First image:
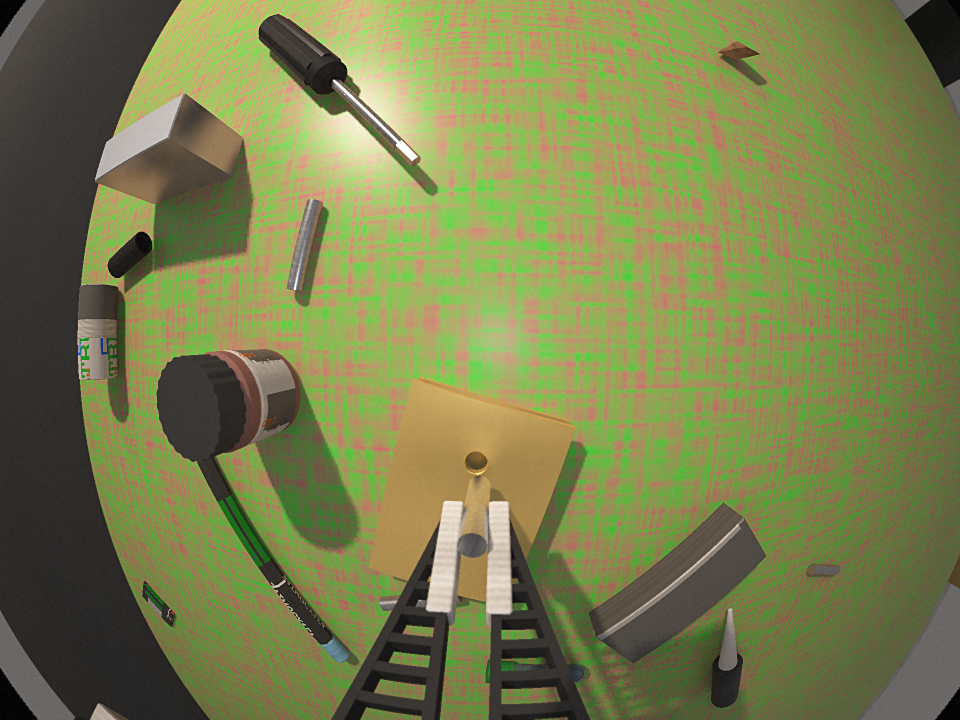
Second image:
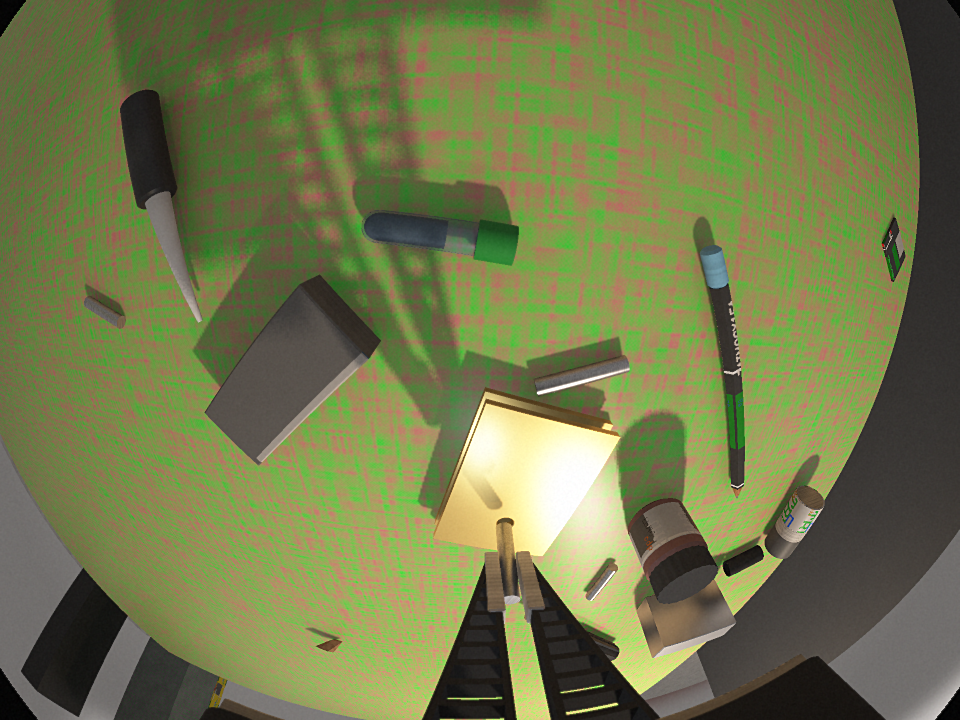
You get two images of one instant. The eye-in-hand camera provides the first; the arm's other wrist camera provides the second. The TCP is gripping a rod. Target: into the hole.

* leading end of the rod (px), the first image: [479, 485]
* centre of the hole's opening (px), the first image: [475, 462]
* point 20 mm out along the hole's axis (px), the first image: [471, 487]
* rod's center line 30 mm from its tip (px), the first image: [473, 535]
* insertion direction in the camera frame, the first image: [0.03, -0.03, 1.00]
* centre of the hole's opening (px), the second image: [505, 523]
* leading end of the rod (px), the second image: [503, 527]
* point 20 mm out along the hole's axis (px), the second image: [509, 560]
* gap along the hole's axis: 0.7 cm
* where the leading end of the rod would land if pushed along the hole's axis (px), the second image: [502, 515]
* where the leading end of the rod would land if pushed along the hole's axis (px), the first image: [480, 477]

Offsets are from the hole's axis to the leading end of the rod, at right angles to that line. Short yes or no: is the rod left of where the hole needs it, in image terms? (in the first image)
No

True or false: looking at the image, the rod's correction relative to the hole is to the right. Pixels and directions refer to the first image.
False

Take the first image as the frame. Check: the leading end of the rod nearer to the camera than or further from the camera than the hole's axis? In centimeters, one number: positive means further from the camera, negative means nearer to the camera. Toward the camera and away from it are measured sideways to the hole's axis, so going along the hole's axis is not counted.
0.5

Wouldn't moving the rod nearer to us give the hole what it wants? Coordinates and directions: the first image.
Yes

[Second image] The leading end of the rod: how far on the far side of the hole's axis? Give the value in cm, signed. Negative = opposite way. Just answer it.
-0.5

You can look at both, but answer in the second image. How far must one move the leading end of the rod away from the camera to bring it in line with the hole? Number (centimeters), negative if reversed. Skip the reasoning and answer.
0.5

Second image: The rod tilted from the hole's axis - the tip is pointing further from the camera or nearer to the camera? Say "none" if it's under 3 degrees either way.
none

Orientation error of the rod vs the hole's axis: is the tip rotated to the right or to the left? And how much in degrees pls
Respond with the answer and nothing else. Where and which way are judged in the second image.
0 degrees

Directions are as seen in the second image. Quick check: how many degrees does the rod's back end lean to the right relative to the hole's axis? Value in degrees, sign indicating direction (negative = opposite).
0
